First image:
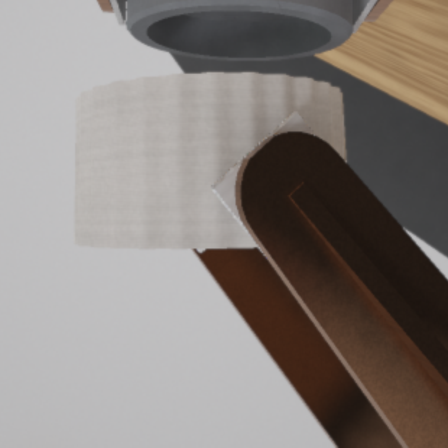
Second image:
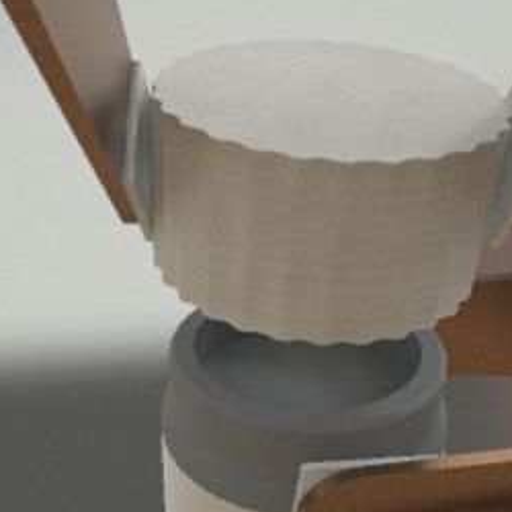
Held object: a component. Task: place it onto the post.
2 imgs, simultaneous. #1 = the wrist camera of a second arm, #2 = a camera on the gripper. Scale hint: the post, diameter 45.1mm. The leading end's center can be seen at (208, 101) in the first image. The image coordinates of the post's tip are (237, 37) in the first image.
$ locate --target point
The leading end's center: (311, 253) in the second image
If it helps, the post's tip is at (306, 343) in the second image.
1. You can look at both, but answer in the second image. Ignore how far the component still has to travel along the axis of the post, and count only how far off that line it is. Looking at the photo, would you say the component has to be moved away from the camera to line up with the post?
No
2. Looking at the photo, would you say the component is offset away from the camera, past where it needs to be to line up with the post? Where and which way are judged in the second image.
Yes
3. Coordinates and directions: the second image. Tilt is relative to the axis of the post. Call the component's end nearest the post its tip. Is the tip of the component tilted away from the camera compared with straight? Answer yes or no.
yes
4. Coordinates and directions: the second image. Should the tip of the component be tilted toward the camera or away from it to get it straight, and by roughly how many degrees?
Toward the camera, 3°
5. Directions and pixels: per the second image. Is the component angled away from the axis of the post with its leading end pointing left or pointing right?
left
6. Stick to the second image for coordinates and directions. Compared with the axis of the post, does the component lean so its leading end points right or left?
left
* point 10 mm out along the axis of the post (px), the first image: (236, 86)
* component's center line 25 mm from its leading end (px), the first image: (212, 231)
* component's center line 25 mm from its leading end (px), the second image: (329, 100)
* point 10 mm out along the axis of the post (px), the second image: (309, 289)
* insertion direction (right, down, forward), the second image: [0.00, 0.84, 0.54]
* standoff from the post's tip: 13.4 mm
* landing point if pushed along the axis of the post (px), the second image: (307, 325)
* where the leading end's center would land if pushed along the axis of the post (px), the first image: (211, 34)
